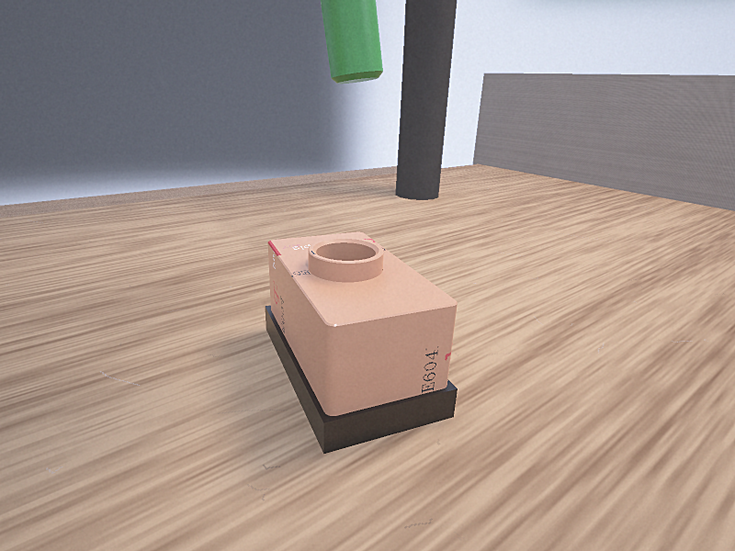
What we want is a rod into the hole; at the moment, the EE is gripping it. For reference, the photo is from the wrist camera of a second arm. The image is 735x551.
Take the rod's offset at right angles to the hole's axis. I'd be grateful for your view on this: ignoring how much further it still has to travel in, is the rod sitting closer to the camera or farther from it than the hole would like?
farther
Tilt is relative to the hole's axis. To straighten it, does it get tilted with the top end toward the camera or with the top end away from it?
Top toward
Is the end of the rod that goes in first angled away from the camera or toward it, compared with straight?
toward
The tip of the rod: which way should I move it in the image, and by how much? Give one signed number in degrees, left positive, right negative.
9°
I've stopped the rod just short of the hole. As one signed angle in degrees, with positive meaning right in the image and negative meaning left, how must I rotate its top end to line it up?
9°
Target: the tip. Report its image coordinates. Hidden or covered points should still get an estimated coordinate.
(357, 80)
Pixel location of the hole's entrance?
(346, 249)
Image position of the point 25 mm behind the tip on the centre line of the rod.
(348, 6)
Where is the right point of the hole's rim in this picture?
(375, 249)
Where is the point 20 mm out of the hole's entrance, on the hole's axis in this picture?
(347, 201)
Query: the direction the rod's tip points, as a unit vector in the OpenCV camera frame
[0.12, 0.94, 0.33]
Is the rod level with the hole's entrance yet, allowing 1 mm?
no
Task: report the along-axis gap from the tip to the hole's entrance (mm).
65.0 mm
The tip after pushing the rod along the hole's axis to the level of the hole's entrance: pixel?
(353, 243)
